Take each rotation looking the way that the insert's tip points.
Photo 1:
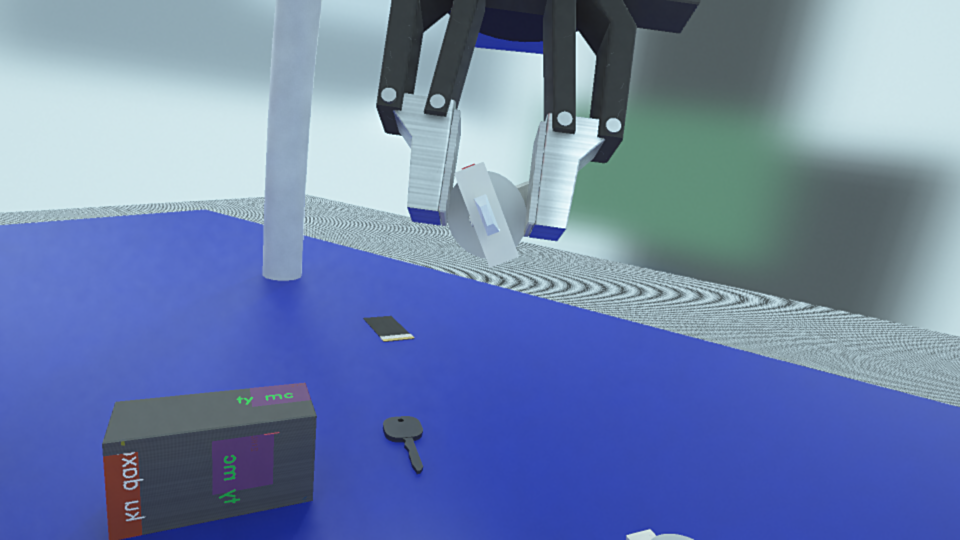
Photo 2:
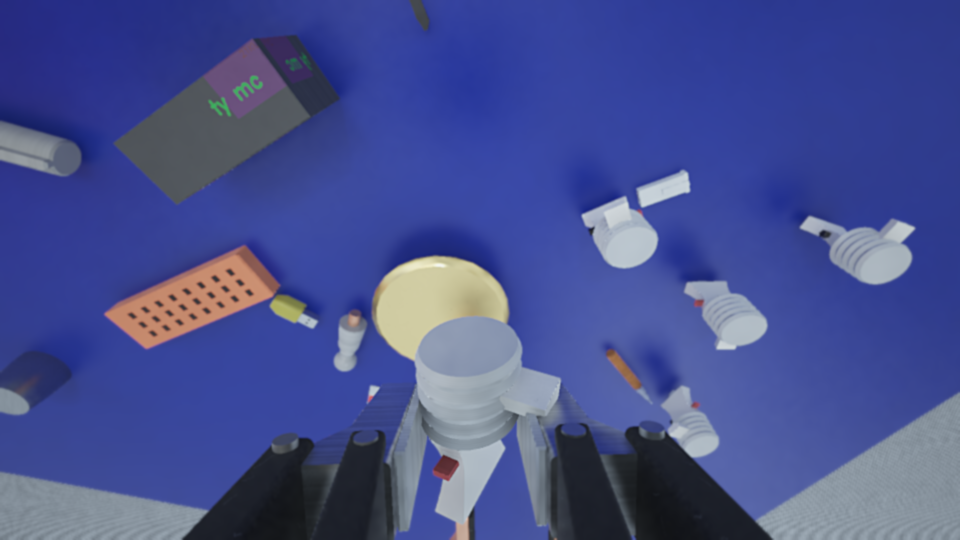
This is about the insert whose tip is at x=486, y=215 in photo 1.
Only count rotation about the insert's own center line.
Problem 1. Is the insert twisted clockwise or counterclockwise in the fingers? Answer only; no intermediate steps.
Clockwise

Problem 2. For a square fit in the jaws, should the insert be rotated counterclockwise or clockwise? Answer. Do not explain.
Counterclockwise

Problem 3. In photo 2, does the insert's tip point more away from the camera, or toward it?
Away
